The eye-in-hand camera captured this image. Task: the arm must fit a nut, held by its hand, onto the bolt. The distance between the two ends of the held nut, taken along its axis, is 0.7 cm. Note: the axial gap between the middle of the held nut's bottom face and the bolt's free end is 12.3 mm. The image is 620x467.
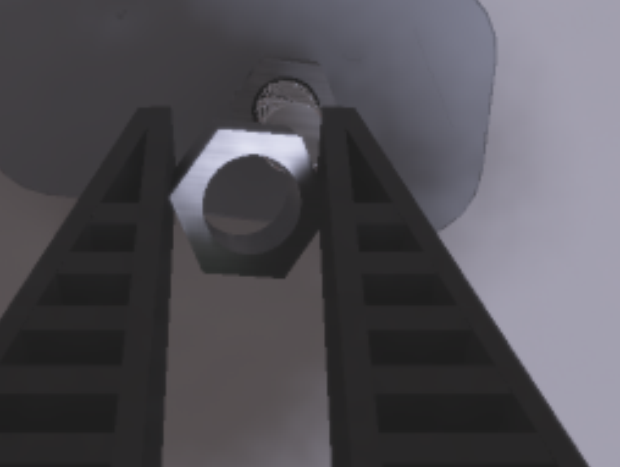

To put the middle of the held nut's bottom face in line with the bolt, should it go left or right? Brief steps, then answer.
Leading end at (241, 188), bolt at (294, 138)
Gap along the axis ≈ 12.3 mm
Pushed straight on, it lands at (242, 164)
Its miss has a component of 52.2 px left
Scale that way ≈ 9.28 px/mm
Offset = 52.2 / 9.28 = 5.6 mm
=> right

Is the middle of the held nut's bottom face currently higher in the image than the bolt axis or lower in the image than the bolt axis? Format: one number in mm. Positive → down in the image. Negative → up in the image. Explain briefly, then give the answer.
Leading end at (241, 188), bolt at (294, 138)
Gap along the axis ≈ 12.3 mm
Pushed straight on, it lands at (242, 164)
Its miss has a component of 26.4 px down in the image
Scale that way ≈ 9.3 px/mm
Offset = 26.4 / 9.3 = 2.8 mm
=> 2.8
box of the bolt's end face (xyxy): [258, 102, 329, 173]
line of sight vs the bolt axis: 9°
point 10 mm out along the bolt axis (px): (298, 154)
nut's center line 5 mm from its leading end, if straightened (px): (241, 199)
